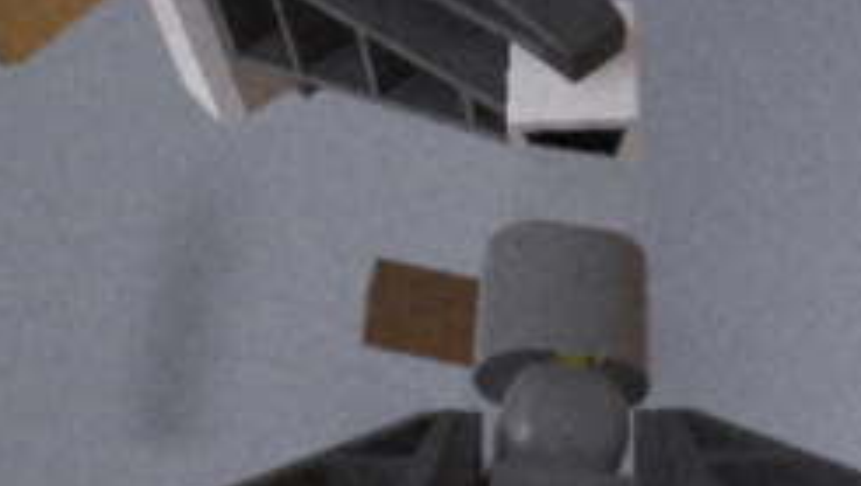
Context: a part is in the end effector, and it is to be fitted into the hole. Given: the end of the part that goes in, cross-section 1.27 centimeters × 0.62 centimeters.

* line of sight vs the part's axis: 49°
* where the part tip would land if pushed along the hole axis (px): [568, 110]
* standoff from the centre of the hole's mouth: 9.3 mm
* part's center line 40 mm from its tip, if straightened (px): [564, 476]

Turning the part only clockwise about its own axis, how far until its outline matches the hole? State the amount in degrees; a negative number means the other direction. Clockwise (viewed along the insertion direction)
-15

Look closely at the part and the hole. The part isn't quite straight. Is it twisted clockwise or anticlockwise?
clockwise
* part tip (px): [567, 167]
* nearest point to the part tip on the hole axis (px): [575, 203]

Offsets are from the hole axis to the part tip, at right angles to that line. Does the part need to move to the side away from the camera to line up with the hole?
Yes

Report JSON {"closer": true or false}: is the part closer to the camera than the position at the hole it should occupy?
{"closer": true}
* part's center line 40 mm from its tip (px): [558, 475]
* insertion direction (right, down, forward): [0.03, -0.79, 0.61]
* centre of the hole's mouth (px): [575, 146]
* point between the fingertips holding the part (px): [558, 452]
